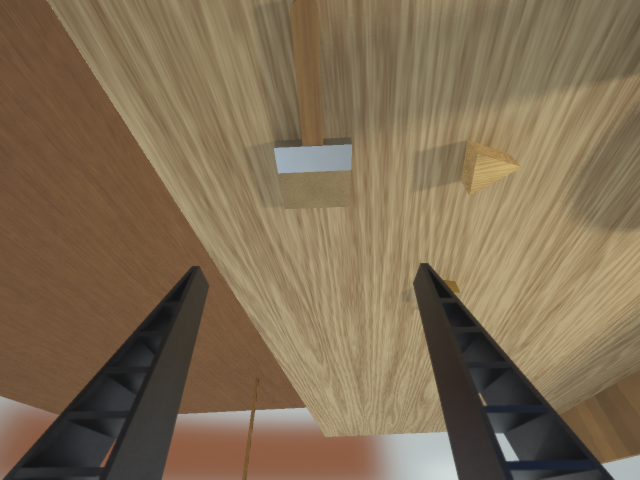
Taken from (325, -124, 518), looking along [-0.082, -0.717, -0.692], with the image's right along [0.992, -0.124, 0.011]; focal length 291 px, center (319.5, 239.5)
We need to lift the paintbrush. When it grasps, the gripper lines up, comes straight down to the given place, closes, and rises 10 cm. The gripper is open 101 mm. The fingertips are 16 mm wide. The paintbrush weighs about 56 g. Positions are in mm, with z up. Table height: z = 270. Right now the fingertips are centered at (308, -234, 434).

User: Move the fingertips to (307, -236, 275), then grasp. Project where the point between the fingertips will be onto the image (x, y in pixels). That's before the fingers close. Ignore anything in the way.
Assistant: (312, 127)

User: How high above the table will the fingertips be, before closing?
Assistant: 5 mm

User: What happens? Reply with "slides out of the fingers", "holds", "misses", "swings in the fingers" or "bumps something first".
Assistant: holds
